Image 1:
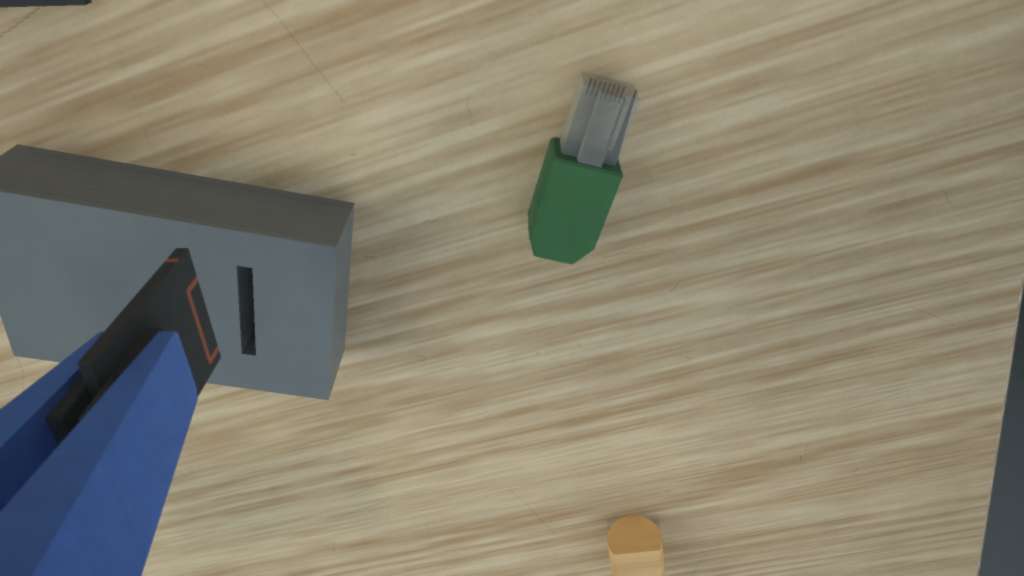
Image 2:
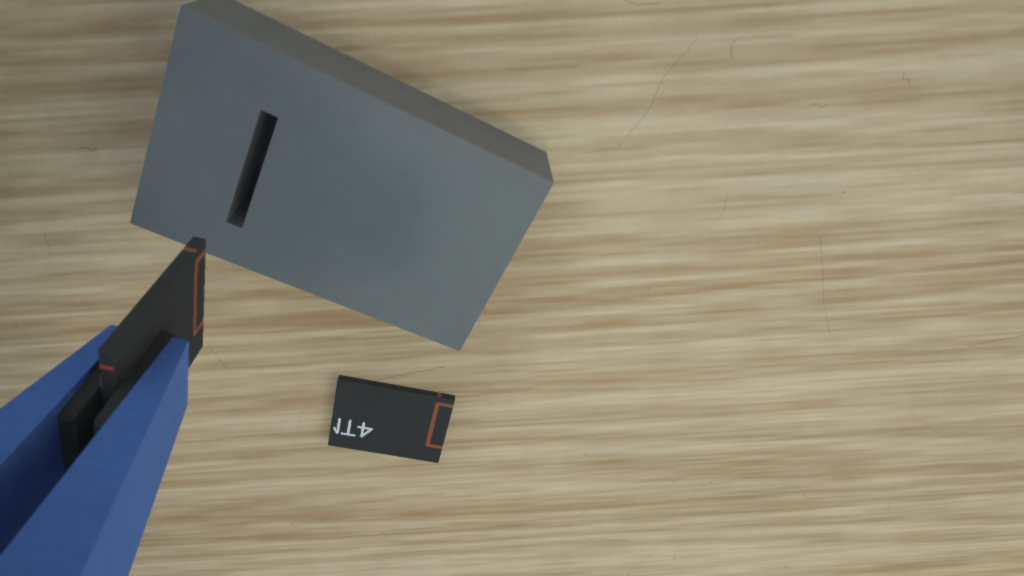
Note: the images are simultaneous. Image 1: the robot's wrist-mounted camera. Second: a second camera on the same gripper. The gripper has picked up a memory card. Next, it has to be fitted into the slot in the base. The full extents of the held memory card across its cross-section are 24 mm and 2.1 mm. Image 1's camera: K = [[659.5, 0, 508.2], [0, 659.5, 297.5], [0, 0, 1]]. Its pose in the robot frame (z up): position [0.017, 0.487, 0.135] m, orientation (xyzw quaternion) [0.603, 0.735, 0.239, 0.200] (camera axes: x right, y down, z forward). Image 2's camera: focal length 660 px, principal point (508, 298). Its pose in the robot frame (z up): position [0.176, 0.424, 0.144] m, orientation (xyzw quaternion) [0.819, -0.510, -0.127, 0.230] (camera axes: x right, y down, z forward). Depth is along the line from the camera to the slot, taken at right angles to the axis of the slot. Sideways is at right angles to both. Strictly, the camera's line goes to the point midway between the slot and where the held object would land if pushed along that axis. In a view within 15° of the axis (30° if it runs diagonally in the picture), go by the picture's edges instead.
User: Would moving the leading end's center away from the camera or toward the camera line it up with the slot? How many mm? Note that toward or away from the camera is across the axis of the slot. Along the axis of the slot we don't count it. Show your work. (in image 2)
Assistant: Image 2: leading end at (198, 293), slot at (251, 171)
Image 1: leading end at (200, 304), slot at (246, 312)
Let g be the gap along the axis, d the offset away from image 2's camera, and s the offset to the right in image 2
s ≈ 6.5 mm
In image 2 it looks 22.9 mm out along the axis: 0.46 g + 0.89 d - 0.04 s = 22.9
In image 1 it looks 2.1 mm out along the axis: 0.68 g - 0.73 d + 0.06 s = 2.1
Solving: g = 19.6 mm, d = 15.9 mm
So: 15.9 mm toward
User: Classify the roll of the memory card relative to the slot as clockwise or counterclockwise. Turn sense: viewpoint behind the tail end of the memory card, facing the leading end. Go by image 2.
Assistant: Counterclockwise
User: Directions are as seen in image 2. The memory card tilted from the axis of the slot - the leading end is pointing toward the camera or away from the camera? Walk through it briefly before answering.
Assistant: Leading end at (198, 293)
10 mm back along its center line: (175, 325)
If it were straight, that would be at (176, 323)
The difference has a component of 2.5 px away from the camera
At about 4.78 px/mm, that's 2.5 / 4.78 = 0.5 mm
Its tail end leans asin(0.5 / 10) = 3° that way, so its leading end points toward the camera
So: Toward
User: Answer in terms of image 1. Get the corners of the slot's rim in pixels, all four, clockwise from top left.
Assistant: (236, 265), (252, 268), (256, 355), (241, 353)
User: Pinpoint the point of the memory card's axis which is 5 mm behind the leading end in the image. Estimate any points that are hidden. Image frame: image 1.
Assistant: (189, 320)
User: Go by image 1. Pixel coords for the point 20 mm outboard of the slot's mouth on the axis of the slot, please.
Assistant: (213, 374)
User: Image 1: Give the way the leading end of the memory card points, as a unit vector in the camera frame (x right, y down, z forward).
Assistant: [0.00, -0.55, 0.84]
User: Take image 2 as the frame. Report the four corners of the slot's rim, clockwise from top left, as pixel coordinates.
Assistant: (260, 109), (278, 117), (242, 228), (225, 221)
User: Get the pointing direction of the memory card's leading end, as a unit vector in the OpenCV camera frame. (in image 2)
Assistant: [0.00, -0.55, 0.84]
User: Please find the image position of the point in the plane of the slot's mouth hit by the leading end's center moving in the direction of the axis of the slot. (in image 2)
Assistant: (234, 246)
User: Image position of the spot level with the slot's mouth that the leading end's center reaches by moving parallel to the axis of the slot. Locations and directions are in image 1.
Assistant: (236, 247)
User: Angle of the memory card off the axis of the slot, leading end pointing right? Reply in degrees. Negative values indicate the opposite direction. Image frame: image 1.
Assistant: 1
